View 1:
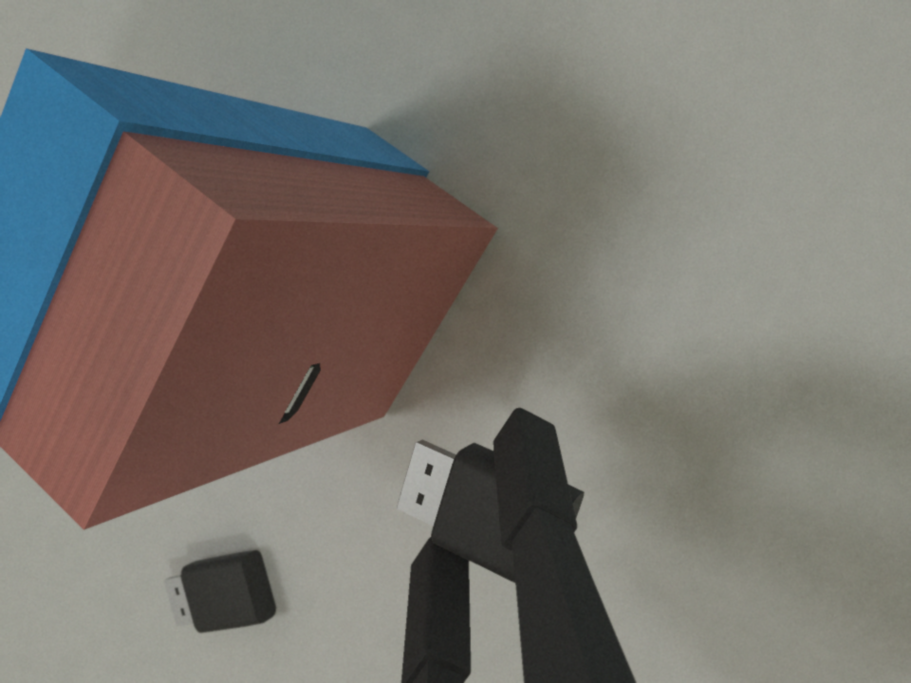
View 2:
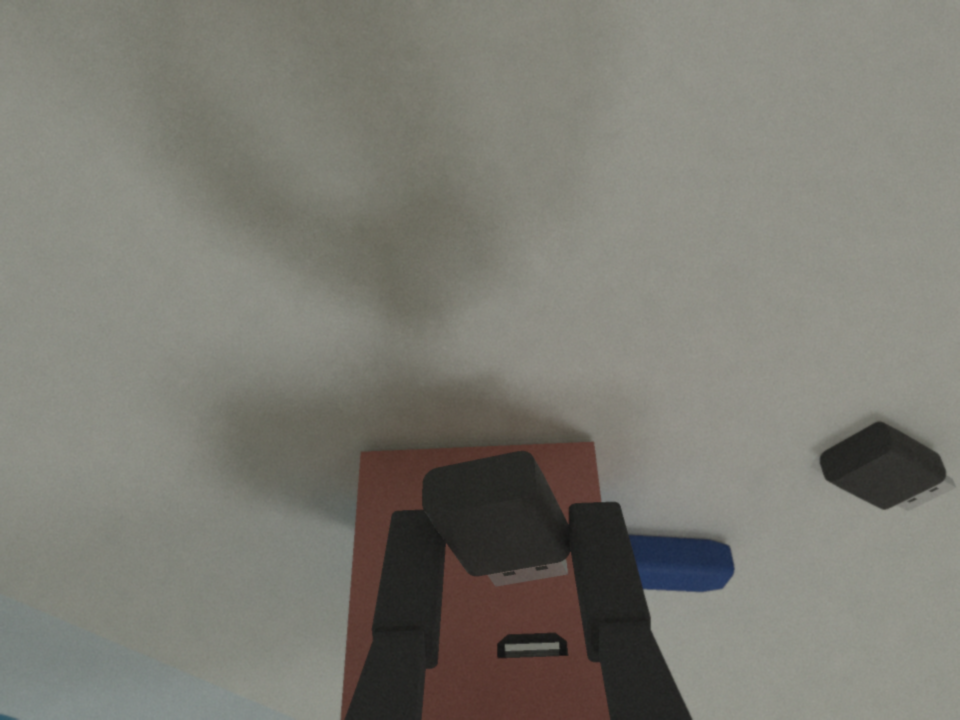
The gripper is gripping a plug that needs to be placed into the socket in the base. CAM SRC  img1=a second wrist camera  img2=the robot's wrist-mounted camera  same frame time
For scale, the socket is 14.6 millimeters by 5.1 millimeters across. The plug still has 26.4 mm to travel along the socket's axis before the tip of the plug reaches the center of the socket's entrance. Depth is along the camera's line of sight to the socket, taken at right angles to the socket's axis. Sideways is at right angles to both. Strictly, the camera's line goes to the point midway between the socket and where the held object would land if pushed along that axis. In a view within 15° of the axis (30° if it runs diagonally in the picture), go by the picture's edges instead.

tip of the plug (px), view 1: (410, 472)
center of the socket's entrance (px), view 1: (301, 392)
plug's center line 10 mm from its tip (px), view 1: (456, 493)
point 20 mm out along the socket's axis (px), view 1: (377, 455)
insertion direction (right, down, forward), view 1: [-0.76, -0.58, 0.28]
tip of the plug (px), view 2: (530, 570)
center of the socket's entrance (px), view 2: (532, 645)
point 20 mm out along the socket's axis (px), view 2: (531, 602)
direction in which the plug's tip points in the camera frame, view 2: [0.31, 0.61, 0.73]
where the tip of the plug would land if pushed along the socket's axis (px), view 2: (531, 629)
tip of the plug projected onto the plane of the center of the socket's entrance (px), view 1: (311, 390)
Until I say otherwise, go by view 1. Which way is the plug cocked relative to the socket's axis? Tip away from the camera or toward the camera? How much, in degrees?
away, 7°
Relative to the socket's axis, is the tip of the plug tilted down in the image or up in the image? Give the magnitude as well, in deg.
down, 14°
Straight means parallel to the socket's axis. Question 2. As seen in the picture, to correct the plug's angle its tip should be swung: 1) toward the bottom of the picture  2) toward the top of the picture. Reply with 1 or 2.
2
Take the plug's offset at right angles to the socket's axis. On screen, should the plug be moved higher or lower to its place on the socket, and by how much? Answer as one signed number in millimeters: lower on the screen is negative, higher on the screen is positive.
-2 mm
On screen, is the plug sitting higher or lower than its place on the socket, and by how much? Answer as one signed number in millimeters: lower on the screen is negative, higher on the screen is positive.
+2 mm
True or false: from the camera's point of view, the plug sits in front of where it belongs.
False
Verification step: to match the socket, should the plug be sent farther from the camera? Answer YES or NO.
NO
